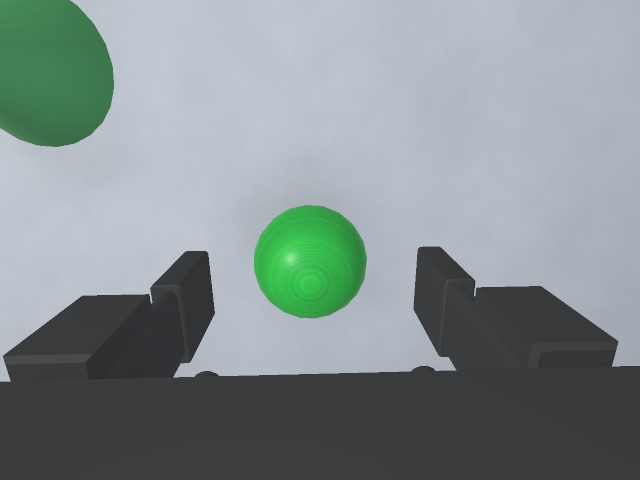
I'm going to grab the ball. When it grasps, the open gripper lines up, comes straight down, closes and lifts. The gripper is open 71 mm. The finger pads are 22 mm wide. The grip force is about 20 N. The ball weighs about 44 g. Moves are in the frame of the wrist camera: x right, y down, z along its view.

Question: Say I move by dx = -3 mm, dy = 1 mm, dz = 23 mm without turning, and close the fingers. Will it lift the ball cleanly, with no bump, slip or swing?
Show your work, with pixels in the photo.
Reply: Open fingertips: (221, 280) and (393, 277)
Their height above the table: 47 mm
Way in: clear.
The fingers overlap it by 5 mm from their tips.
They meet a corner or a slope.
That's too steep for friction to hold.
Answer: No.

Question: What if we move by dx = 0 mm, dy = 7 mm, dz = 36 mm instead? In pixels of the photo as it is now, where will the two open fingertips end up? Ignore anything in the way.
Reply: (235, 289) and (394, 286)

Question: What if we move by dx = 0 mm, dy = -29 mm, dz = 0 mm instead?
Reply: (212, 200) and (415, 197)
